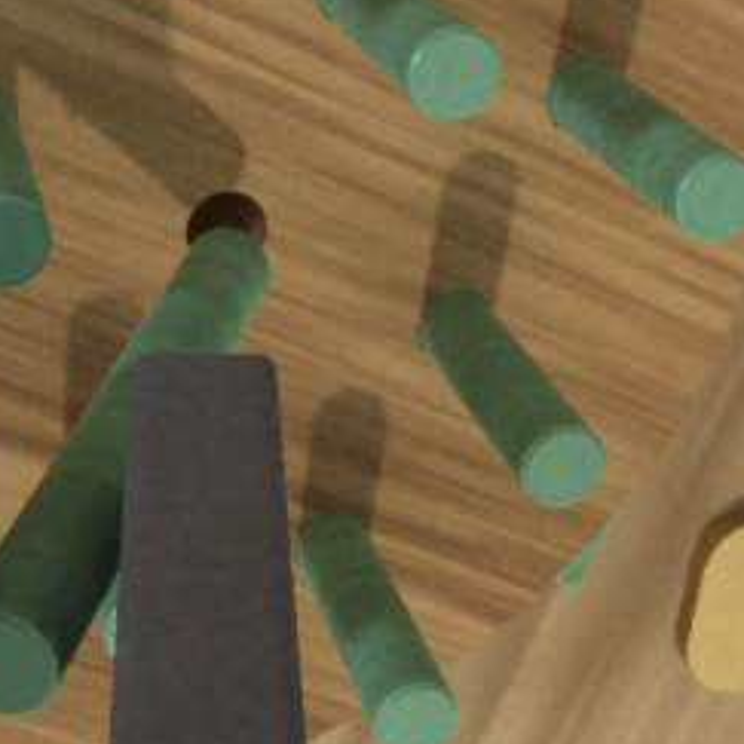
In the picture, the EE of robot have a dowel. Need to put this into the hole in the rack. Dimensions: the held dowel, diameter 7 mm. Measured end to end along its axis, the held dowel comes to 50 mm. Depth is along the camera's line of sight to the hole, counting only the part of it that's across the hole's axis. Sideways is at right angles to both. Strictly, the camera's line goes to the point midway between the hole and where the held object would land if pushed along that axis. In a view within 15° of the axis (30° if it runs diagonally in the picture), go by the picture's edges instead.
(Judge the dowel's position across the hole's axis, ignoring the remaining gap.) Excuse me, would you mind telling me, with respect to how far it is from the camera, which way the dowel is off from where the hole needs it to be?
Too near the camera

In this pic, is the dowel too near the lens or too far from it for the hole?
Too near

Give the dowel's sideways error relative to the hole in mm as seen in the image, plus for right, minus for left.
-1.2 mm

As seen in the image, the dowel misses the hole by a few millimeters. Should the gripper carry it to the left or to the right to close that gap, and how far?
To the right, 1.2 mm
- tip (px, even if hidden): (229, 265)
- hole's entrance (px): (226, 230)
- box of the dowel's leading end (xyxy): [193, 230, 266, 299]
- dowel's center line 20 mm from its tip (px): (157, 390)
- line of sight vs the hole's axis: 26°
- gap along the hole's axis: 9.2 mm
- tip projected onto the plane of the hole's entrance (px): (207, 222)
